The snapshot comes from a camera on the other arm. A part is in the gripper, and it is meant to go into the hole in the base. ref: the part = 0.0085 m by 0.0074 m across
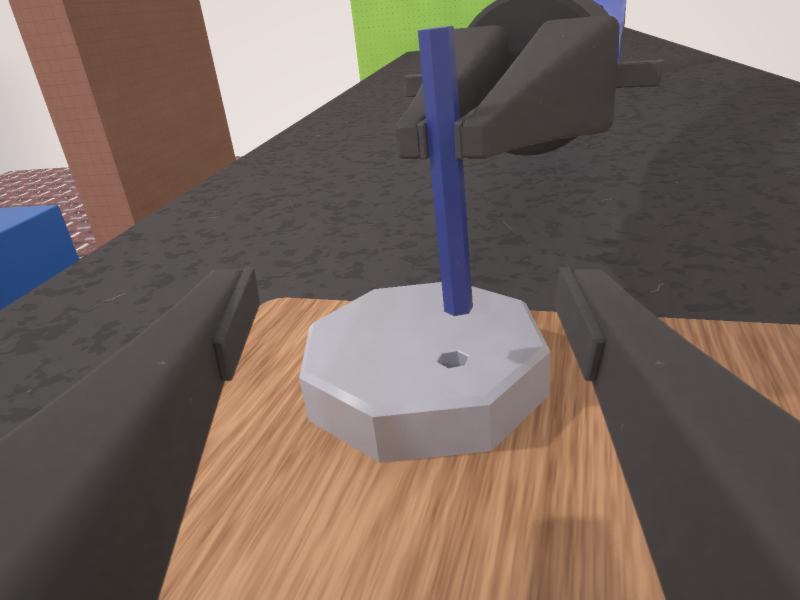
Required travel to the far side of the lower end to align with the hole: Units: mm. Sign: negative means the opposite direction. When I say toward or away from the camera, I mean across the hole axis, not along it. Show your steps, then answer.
Lower end at (458, 309), hole at (452, 358)
Gap along the axis ≈ 18.3 mm
Pushed straight in, it lands at (461, 362)
Its miss has a component of 3.9 px to the near side
Scale that way ≈ 1.81 px/mm
Offset = 3.9 / 1.81 = 2.2 mm
So: 2.2
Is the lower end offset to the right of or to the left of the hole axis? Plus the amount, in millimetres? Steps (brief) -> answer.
Lower end at (458, 309), hole at (452, 358)
Gap along the axis ≈ 18.3 mm
Pushed straight in, it lands at (461, 362)
Its miss has a component of 8.6 px right
Scale that way ≈ 3.29 px/mm
Offset = 8.6 / 3.29 = 2.6 mm
So: 2.6 mm right
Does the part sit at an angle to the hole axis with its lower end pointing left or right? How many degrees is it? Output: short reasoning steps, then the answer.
Lower end at (458, 309)
50 mm back along its center line: (444, 133)
If it were straight, that would be at (448, 133)
The difference has a component of 3.8 px left
At about 4.01 px/mm, that's 3.8 / 4.01 = 0.9 mm
Its top leans asin(0.9 / 50) = 1° that way, so its lower end points right
So: 1° right
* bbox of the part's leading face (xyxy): [444, 302, 472, 316]
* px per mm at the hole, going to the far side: 1.8
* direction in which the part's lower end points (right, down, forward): [0.12, 0.89, 0.45]
